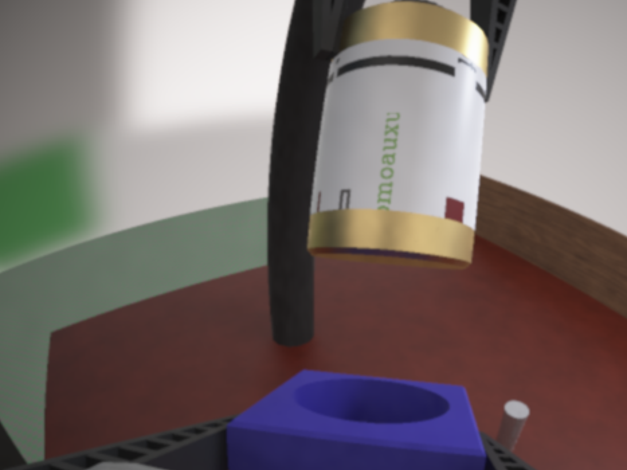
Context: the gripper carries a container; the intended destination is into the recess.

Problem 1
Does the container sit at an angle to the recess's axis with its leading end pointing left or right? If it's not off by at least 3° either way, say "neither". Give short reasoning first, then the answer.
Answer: Leading end at (388, 261)
50 mm back along its center line: (401, 132)
If it were straight, that would be at (401, 132)
The difference has a component of 0.0 px left
At about 2.69 px/mm, that's 0.0 / 2.69 = 0.0 mm
Its rear end leans asin(0.0 / 50) = 0° that way
Final answer: neither

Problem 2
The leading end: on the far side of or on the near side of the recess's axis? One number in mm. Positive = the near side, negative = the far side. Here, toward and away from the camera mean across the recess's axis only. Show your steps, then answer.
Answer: Leading end at (388, 261), recess at (371, 397)
Gap along the axis ≈ 54.3 mm
Pushed straight in, it lands at (376, 404)
Its miss has a component of 6.6 px to the near side
Scale that way ≈ 0.7 px/mm
Offset = 6.6 / 0.7 = 9.4 mm
Final answer: 9.4
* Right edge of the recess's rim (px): (449, 403)
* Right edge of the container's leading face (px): (463, 268)
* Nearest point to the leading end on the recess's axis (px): (382, 261)
